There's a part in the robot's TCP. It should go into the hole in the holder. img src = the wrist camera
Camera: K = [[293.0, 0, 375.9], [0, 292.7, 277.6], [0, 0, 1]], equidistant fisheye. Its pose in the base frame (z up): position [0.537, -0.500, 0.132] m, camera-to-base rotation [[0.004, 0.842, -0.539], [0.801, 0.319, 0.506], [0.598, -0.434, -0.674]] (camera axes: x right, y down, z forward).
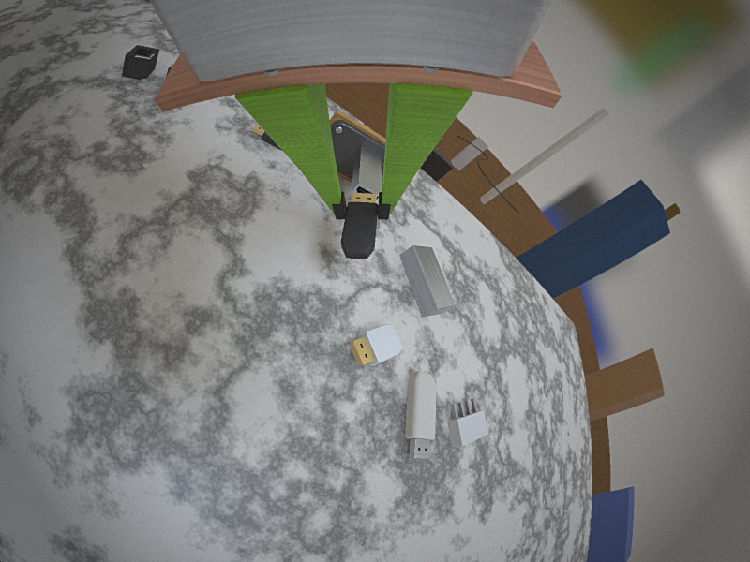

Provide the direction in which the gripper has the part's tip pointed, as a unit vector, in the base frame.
[-1.00, 0.04, 0.07]
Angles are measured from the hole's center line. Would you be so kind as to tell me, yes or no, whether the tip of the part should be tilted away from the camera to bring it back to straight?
Yes
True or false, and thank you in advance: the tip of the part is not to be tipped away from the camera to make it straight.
False
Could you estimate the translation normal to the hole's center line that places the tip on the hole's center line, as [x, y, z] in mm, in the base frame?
[0.0, 4.8, -4.7]
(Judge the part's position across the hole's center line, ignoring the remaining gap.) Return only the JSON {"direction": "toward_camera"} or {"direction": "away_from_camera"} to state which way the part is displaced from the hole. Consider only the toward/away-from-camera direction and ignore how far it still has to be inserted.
{"direction": "toward_camera"}
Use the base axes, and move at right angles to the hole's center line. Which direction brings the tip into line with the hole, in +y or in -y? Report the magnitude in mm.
+y, 5 mm
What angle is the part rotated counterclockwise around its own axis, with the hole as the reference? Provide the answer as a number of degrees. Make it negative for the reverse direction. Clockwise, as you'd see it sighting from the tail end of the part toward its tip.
36
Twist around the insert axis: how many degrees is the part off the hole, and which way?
36°, counterclockwise
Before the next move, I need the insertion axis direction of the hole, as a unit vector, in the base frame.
[-1.00, 0.00, 0.00]
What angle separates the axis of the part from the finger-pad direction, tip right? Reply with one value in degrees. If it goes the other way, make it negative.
4
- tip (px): (364, 195)
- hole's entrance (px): (366, 194)
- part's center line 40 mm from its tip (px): (356, 252)
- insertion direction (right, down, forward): [0.00, -0.84, 0.54]
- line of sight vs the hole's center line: 41 deg
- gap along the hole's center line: 9 mm
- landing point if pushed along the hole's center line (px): (364, 185)
